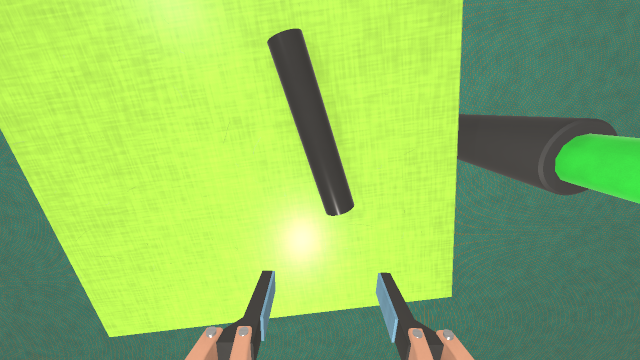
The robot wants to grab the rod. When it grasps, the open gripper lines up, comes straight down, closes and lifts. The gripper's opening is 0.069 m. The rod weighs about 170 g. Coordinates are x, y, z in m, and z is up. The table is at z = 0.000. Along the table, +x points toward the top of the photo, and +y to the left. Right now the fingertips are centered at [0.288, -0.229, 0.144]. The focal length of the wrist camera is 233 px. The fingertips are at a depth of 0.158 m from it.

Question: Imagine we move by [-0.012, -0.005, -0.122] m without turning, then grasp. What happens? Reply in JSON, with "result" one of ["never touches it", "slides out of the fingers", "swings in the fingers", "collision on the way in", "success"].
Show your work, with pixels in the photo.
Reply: Open fingertips: [296, 217] and [354, 218]
Their height above the table: 0.023 m
Way in: clear.
The fingers overlap it by 0.009 m from their tips.
They meet a corner or a slope.
That's too steep for friction to hold.
Answer: {"result": "slides out of the fingers"}

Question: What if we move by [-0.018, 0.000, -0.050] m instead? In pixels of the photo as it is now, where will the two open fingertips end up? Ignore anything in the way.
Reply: [285, 258] and [361, 260]

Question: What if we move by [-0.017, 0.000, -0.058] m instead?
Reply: [286, 252] and [360, 254]
